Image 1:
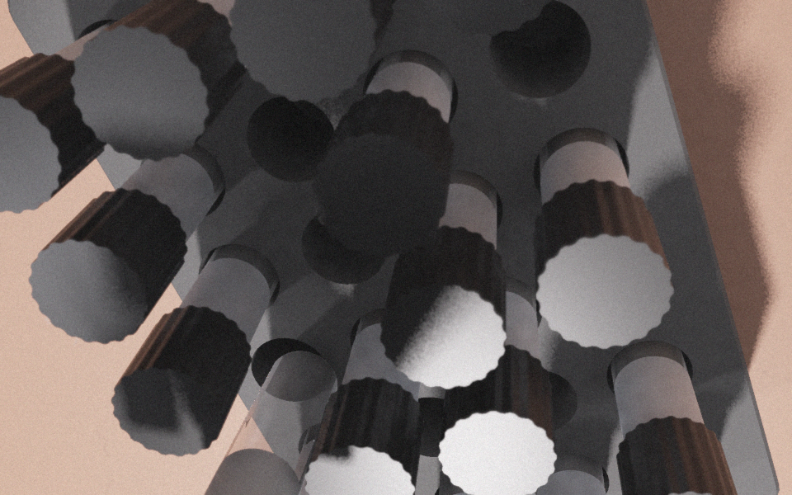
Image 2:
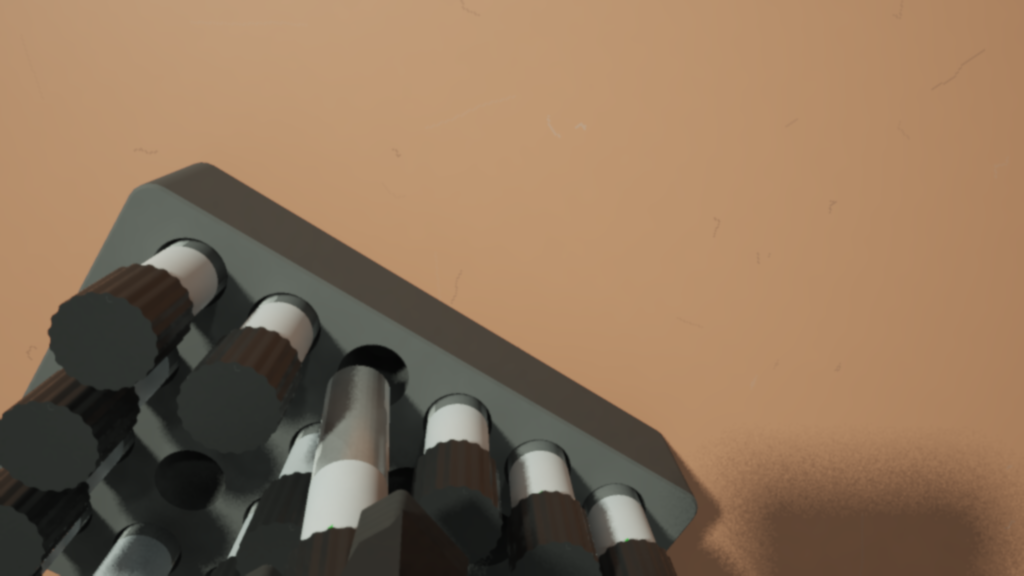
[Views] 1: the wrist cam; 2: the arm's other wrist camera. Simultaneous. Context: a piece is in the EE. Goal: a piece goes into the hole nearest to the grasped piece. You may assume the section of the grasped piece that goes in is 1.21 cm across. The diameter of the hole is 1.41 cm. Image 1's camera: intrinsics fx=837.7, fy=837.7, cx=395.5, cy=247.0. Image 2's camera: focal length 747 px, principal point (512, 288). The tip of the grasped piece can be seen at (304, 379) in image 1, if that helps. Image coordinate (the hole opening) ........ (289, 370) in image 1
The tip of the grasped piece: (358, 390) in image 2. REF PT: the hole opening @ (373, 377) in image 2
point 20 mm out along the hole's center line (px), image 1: (260, 447)
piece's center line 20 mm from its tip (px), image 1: (276, 443)
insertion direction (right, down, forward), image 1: [0.12, -0.48, 0.87]
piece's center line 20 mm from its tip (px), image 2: (352, 451)
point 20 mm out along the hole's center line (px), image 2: (359, 425)
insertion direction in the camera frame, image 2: [-0.06, -0.30, 0.95]
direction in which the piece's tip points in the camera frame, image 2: [-0.14, -0.40, 0.90]
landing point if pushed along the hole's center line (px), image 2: (359, 385)
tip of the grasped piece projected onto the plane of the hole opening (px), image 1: (307, 372)
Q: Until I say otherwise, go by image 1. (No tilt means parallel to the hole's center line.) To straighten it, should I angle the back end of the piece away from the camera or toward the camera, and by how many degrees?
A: Away from the camera, 8 degrees
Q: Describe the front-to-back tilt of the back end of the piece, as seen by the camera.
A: Leaning toward the camera
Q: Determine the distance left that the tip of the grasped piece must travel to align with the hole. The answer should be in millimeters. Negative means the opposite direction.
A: 3
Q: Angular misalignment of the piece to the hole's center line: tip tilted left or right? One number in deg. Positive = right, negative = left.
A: 3
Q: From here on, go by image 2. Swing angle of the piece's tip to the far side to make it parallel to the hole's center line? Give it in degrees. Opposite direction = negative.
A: 5
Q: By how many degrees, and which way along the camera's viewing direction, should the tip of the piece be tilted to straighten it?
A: 5° away from the camera
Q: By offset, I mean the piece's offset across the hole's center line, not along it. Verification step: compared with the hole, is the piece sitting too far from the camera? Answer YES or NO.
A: YES
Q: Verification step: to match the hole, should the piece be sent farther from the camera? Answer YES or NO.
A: NO
